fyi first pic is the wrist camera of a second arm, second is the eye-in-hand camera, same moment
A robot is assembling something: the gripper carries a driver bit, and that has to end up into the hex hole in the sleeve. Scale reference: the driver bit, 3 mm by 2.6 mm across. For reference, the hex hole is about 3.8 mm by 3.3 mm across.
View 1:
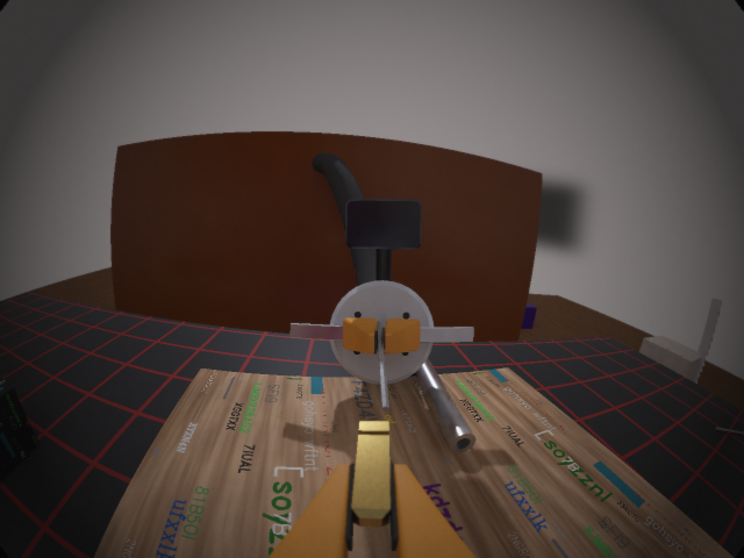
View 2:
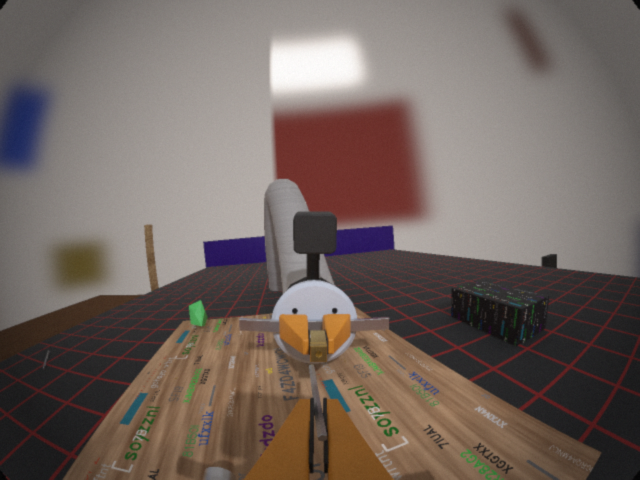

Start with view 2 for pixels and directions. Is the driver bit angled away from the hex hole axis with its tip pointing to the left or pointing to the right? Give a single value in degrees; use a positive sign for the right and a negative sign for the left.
-3
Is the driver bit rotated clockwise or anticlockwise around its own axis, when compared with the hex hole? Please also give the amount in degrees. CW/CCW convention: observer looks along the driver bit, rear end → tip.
Hard to tell from this view: probably between 2° clockwise and 46° anticlockwise. A closer look or another angle would help.
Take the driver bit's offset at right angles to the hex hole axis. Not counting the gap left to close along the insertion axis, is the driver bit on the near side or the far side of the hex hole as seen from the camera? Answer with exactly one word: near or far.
far
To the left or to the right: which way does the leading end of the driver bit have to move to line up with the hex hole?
Right
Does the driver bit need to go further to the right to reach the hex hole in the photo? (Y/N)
Y
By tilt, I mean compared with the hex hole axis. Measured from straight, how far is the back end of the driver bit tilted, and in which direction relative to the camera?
4°, toward the camera
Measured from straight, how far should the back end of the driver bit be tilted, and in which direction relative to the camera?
4°, away from the camera
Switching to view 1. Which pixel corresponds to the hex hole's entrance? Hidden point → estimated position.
(374,430)
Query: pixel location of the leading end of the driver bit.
(385,408)
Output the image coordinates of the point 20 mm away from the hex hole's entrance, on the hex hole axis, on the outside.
(375,393)
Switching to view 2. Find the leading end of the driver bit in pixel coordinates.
(311,366)
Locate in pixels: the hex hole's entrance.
(318,354)
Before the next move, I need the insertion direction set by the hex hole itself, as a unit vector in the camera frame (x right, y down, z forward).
[-0.03, 0.10, 1.00]
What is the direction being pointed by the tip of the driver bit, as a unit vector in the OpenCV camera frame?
[-0.08, 0.17, 0.98]
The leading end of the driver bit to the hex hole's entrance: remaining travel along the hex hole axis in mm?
13.3 mm
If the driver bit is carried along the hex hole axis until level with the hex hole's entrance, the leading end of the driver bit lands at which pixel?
(311,357)
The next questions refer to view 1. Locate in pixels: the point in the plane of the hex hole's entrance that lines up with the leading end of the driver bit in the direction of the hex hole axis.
(385,434)
